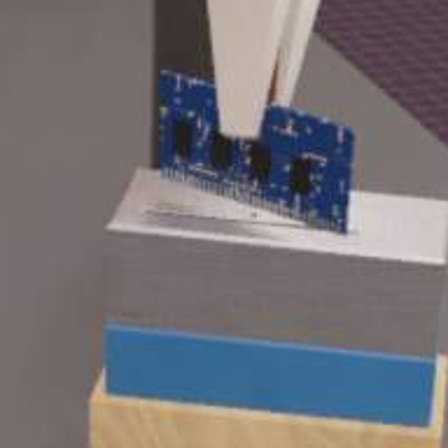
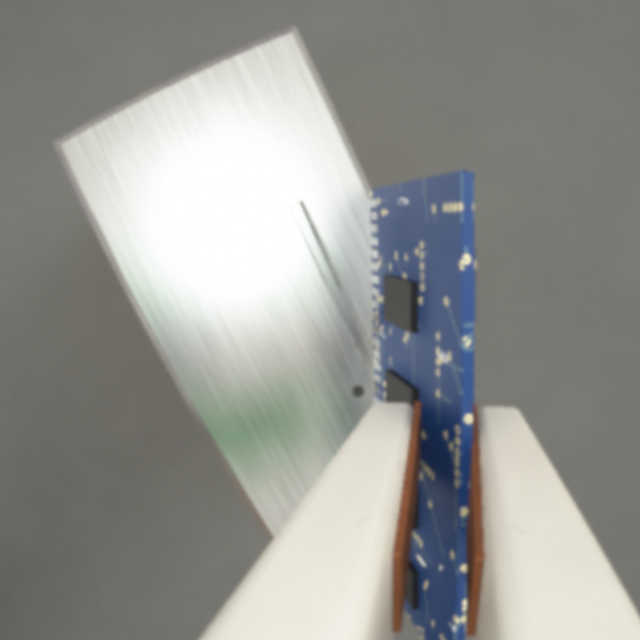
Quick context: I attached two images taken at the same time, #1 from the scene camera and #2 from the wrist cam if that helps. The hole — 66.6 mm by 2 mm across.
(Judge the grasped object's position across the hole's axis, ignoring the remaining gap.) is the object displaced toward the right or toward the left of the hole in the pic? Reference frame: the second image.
toward the left
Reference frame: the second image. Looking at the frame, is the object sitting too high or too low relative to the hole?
Too low
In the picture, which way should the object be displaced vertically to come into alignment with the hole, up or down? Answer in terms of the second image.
Up
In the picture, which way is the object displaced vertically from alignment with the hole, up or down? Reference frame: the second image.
Down
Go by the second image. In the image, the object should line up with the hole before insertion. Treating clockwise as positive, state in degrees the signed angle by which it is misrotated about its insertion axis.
+23°
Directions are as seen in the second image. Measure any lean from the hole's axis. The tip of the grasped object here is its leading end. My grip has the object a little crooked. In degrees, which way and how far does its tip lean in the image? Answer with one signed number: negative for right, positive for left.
3°
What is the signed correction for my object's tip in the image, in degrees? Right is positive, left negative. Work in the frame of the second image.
3°
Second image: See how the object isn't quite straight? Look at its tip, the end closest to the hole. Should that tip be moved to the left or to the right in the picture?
Right
